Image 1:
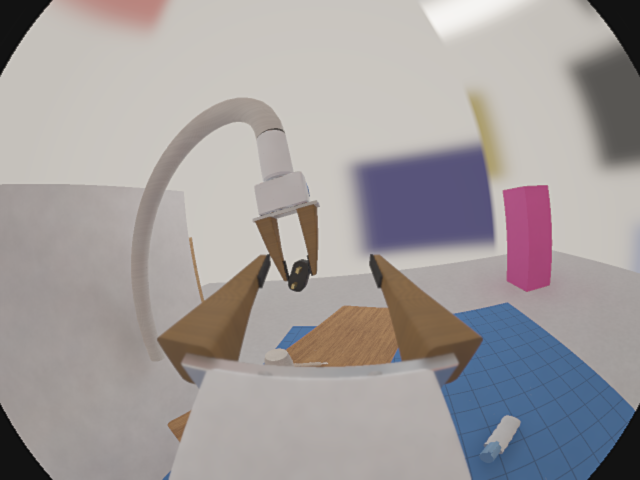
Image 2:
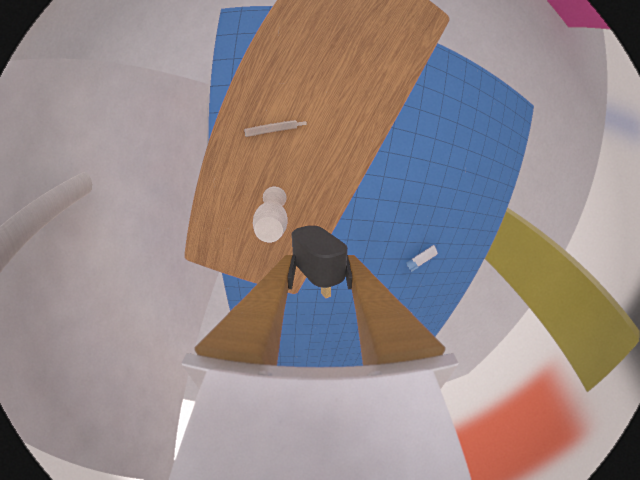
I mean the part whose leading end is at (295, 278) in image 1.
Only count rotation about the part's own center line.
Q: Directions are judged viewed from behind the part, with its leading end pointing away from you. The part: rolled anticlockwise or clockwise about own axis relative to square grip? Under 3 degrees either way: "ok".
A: Anticlockwise
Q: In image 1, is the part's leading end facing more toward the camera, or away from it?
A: Toward
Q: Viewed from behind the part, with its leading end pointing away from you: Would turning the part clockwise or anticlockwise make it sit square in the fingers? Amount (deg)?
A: Clockwise, 31 degrees
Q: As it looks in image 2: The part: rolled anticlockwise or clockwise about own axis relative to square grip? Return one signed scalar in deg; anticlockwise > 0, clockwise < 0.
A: 31
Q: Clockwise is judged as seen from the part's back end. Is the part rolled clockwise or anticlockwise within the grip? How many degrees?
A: Anticlockwise, 31 degrees
